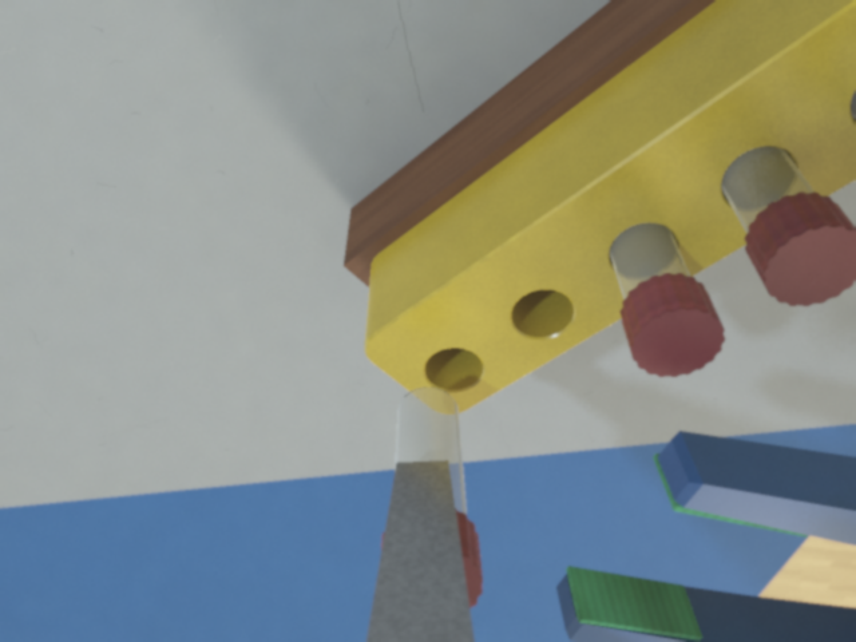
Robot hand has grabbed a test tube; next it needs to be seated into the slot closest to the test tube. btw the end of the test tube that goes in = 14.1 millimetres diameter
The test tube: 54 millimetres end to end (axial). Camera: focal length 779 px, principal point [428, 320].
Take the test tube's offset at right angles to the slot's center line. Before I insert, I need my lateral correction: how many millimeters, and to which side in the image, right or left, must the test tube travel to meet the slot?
7 mm, right

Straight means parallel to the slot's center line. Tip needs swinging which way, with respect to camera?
Toward the camera.

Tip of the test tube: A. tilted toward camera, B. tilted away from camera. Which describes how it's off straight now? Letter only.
B

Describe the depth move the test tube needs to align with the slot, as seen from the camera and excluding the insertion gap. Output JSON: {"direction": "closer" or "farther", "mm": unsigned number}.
{"direction": "farther", "mm": 3}
